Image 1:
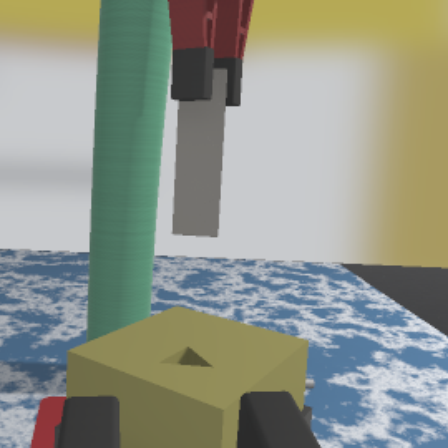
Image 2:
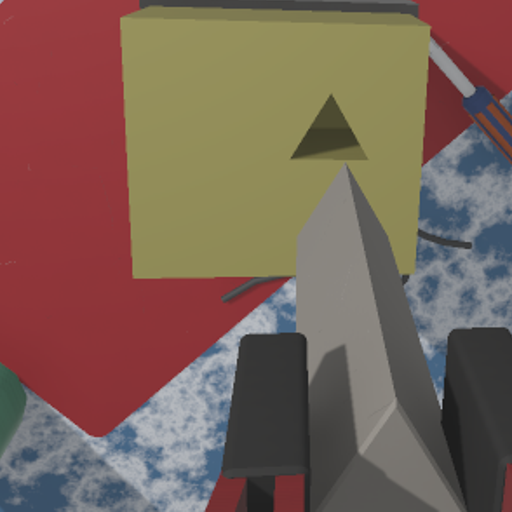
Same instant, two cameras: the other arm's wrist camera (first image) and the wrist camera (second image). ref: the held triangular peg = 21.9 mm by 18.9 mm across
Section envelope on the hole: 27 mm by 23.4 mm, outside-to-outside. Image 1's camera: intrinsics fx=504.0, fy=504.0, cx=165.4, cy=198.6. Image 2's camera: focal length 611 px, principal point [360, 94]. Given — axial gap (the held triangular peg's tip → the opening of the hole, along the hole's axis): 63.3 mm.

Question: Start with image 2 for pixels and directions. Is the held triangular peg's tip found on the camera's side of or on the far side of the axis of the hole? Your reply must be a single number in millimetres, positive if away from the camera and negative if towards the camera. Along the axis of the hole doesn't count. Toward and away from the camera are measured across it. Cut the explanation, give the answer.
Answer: -1
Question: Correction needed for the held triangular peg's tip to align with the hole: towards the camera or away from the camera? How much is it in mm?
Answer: 1 mm away
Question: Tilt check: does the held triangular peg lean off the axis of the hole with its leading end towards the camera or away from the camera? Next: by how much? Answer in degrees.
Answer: 0 degrees
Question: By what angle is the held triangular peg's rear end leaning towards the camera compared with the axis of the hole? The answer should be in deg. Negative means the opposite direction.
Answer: 0
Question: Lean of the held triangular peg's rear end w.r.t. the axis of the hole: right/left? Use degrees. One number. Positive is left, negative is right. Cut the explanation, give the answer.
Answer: 0
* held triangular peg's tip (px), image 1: [195, 233]
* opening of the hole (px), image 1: [186, 358]
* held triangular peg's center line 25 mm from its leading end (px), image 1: [198, 182]
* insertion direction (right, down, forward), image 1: [-0.04, 0.99, 0.10]
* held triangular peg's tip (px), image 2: [343, 211]
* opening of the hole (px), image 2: [329, 137]
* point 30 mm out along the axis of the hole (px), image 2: [335, 168]
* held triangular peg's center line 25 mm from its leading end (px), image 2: [352, 263]
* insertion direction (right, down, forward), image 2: [-0.10, -0.23, 0.97]
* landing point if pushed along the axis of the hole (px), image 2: [329, 133]
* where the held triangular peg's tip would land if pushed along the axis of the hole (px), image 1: [189, 359]
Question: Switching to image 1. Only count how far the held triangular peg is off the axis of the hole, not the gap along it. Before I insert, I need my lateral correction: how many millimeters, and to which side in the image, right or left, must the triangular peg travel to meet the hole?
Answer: 1 mm, left
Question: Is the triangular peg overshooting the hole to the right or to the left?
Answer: right
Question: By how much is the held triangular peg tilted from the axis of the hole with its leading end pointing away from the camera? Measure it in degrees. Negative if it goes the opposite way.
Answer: 0
